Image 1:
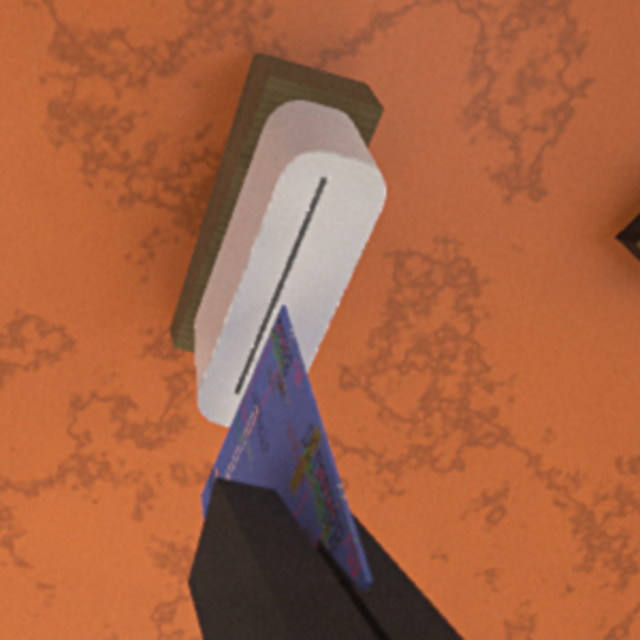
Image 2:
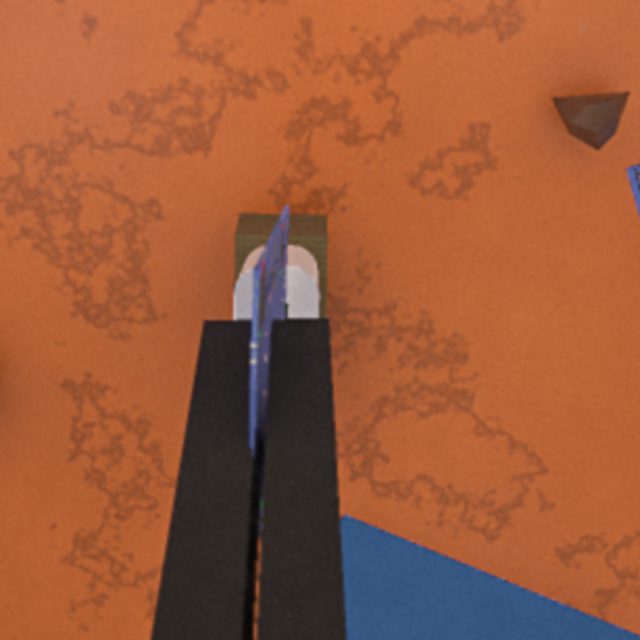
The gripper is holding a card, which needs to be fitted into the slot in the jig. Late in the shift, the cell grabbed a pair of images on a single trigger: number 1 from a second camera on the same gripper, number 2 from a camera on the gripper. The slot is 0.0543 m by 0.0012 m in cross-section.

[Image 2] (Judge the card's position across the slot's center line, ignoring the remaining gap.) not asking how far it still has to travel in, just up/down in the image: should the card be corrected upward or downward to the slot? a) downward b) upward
a
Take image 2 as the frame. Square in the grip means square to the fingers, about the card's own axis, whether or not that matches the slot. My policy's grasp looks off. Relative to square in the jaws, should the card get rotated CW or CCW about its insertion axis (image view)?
CCW
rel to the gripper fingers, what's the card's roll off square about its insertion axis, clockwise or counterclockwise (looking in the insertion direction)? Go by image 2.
clockwise
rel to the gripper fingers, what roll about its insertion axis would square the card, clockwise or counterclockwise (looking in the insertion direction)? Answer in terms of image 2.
counterclockwise
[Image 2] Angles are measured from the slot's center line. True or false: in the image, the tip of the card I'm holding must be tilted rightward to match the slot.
False
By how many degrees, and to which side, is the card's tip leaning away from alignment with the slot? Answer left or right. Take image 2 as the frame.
2 degrees, right
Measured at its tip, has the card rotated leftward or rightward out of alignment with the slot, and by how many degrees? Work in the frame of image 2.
Rightward, 2°
